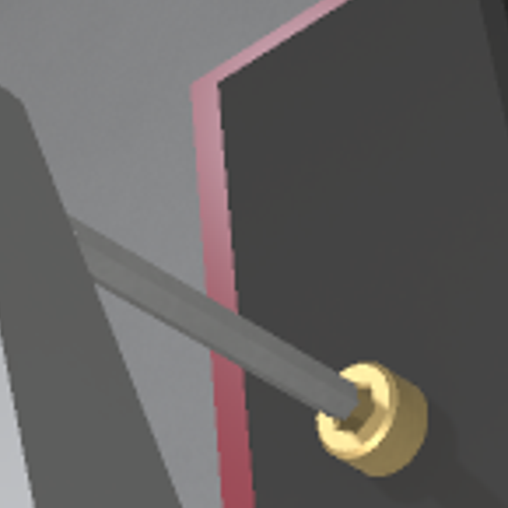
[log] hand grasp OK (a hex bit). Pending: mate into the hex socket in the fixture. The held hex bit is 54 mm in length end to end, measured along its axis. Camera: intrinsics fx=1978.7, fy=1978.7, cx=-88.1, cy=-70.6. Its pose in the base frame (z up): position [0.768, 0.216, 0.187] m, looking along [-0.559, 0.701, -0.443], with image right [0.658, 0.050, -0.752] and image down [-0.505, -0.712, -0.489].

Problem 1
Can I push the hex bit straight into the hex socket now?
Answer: Yes. It's lined up and straight, so slide it straight in.
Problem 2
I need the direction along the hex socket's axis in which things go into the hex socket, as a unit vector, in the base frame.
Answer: [0.00, 0.00, -1.00]
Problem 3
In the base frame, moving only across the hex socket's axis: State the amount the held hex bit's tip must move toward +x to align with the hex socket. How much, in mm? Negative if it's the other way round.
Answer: 0.0
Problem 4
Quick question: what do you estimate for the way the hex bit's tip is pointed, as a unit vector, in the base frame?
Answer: [0.00, 0.00, -1.00]
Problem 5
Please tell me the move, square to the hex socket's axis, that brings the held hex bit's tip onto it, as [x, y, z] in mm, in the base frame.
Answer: [0.0, 0.0, 0.0]
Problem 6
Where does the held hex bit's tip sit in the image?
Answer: [344, 401]
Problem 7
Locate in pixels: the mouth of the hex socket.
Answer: [353, 407]
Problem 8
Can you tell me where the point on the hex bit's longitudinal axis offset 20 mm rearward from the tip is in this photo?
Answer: [151, 289]
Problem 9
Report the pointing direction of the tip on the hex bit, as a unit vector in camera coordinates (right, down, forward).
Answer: [0.75, 0.49, 0.45]
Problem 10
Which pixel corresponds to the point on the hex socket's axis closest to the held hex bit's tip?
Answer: [343, 402]
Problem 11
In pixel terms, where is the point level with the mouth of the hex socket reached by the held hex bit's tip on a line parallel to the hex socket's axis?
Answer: [353, 407]
